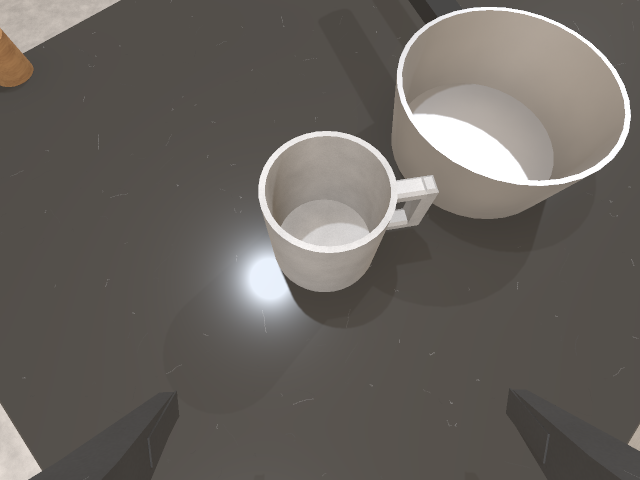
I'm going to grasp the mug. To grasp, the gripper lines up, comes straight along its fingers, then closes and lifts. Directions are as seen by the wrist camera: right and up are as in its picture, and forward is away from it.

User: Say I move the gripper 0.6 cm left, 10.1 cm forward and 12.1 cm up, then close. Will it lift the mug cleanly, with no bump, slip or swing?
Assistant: No.
